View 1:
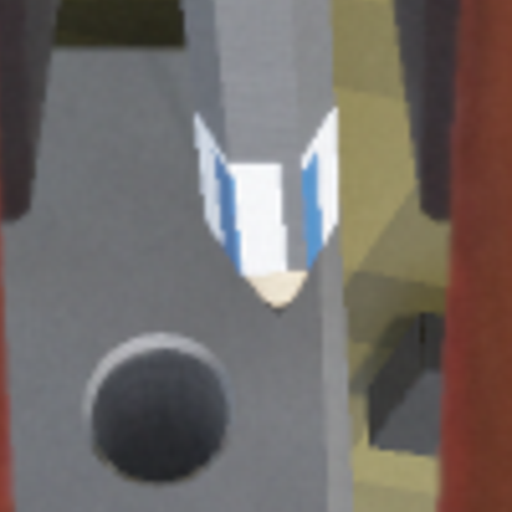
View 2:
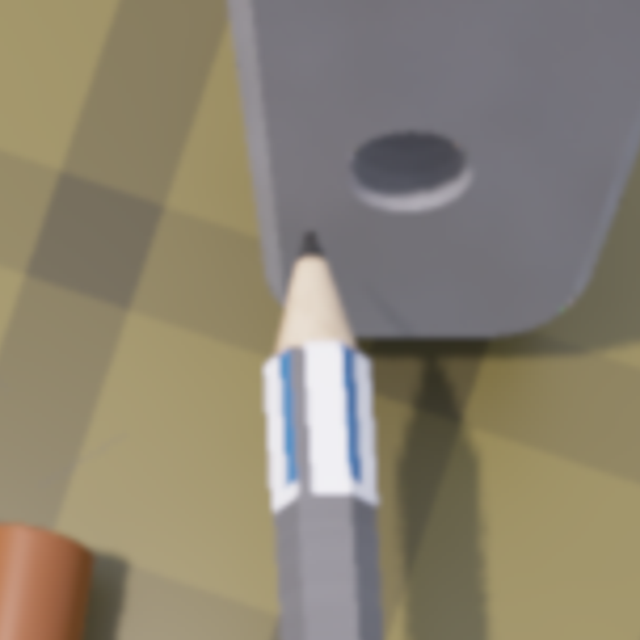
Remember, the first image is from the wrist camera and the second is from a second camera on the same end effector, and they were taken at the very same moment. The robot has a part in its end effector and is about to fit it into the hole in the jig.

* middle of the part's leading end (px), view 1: (279, 307)
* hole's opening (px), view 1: (159, 408)
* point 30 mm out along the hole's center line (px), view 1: (150, 169)
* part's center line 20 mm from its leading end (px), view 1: (267, 152)
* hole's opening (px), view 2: (408, 173)
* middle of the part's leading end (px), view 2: (309, 233)
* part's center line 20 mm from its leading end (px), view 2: (322, 452)
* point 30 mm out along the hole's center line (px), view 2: (408, 524)
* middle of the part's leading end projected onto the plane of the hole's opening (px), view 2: (309, 218)
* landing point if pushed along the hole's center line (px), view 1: (279, 317)
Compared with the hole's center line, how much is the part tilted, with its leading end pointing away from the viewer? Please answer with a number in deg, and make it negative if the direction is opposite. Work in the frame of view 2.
0
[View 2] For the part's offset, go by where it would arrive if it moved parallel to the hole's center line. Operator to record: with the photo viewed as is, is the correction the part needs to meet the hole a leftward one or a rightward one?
Rightward
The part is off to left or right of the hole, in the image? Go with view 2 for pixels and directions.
Left
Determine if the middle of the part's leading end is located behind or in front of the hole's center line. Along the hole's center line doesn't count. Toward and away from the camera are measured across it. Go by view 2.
behind
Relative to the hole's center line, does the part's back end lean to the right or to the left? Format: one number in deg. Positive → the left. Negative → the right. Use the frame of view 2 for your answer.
-3
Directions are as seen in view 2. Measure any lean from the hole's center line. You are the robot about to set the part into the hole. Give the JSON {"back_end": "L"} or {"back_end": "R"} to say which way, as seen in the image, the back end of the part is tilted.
{"back_end": "R"}
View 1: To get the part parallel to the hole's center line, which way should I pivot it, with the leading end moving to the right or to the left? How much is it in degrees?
3 degrees left
